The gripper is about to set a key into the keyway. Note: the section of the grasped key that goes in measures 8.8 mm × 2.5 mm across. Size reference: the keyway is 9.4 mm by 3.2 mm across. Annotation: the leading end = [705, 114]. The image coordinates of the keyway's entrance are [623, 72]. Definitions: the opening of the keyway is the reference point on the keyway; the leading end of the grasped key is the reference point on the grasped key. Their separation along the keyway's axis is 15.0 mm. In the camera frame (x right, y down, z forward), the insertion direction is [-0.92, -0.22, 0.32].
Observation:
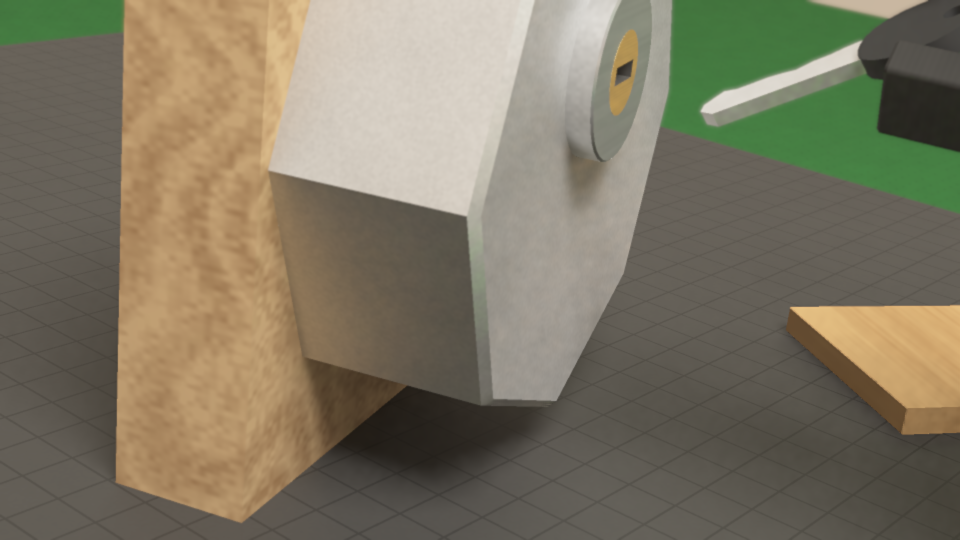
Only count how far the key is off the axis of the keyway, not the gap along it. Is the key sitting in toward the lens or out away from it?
out

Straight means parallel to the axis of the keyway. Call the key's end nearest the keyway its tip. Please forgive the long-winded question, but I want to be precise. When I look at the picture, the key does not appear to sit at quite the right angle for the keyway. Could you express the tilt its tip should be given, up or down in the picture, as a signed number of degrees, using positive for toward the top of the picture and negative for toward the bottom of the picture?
+29°

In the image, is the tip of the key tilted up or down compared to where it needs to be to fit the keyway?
down

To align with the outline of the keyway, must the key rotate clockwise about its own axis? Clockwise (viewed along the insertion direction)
Yes

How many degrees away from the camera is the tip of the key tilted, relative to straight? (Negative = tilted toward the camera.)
14°

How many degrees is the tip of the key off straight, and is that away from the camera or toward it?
14°, away from the camera

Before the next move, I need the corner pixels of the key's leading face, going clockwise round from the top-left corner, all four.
[704, 104], [710, 117], [707, 124], [700, 111]

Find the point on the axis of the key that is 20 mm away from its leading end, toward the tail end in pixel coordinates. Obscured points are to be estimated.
[815, 74]

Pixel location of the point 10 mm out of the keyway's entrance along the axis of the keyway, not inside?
[680, 83]

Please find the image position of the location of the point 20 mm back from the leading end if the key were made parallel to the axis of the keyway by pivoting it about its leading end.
[823, 137]

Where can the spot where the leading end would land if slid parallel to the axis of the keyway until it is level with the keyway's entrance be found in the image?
[620, 98]

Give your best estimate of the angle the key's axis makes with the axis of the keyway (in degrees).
32°
